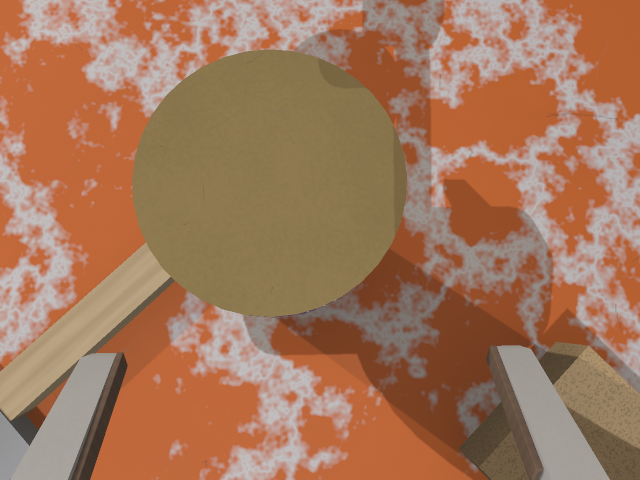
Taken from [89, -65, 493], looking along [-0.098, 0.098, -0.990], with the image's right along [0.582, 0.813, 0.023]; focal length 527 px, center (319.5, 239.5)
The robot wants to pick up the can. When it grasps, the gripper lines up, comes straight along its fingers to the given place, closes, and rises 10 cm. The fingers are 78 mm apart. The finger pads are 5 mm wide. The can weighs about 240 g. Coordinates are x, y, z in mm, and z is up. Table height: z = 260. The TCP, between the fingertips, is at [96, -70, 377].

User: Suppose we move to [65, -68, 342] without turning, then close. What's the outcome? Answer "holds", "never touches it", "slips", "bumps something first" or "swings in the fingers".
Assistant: holds

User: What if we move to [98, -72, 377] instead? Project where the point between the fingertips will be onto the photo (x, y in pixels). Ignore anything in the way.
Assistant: [305, 366]

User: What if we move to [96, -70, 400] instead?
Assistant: [310, 363]

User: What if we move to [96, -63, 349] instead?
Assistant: [330, 330]

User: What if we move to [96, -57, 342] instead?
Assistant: [345, 317]

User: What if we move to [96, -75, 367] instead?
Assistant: [294, 361]

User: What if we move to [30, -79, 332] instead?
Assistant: [162, 186]

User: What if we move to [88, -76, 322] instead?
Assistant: [280, 331]

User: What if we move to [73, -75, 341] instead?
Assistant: [249, 288]
